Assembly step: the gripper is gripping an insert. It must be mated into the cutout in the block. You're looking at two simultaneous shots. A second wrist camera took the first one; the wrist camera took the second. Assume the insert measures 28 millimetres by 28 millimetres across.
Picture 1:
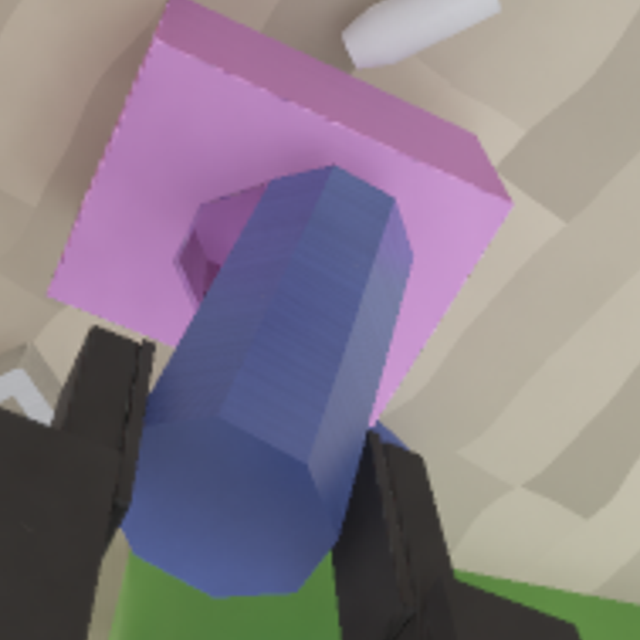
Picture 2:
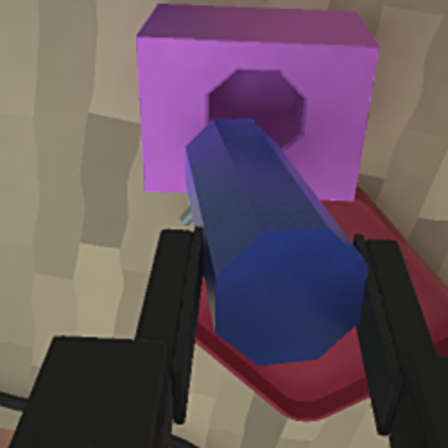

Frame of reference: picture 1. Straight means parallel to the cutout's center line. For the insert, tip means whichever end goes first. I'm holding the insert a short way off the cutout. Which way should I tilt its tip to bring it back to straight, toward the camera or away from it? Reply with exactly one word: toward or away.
away

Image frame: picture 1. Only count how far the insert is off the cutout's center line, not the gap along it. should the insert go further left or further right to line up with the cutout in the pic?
further left

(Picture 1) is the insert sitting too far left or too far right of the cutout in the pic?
too far right

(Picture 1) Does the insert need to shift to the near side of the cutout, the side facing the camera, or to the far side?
far

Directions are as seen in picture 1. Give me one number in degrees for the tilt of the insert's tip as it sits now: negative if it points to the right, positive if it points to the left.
-15°
